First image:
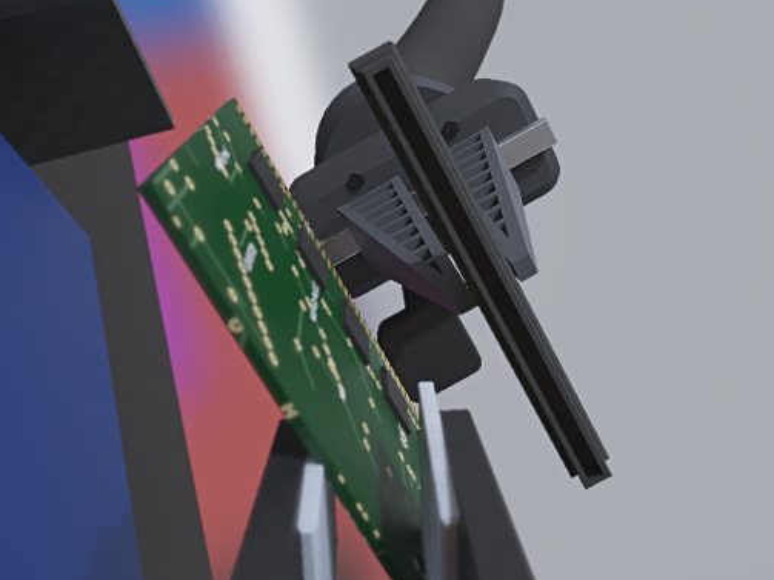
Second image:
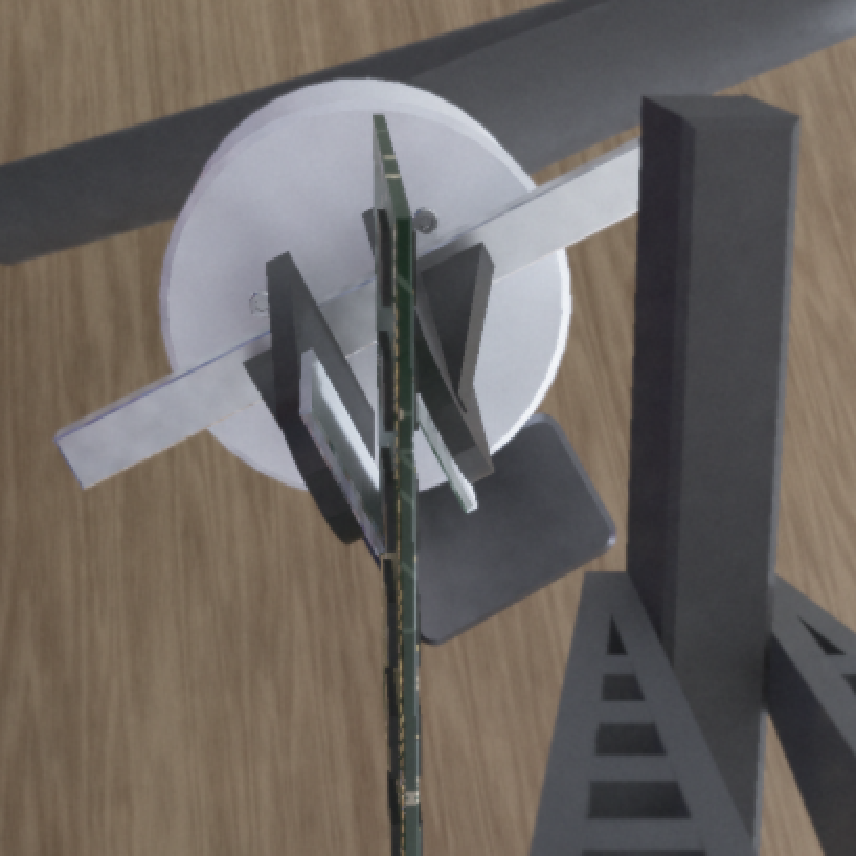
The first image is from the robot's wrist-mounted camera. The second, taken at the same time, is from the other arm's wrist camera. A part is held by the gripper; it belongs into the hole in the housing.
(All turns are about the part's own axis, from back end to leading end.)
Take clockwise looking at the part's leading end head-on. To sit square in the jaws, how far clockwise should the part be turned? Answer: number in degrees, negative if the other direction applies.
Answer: -26
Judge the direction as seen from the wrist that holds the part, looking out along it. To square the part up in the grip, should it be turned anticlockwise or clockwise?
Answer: Clockwise
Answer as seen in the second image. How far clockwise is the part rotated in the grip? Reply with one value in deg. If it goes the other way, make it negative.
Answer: 26
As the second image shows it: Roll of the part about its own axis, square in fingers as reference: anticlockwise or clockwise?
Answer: Clockwise
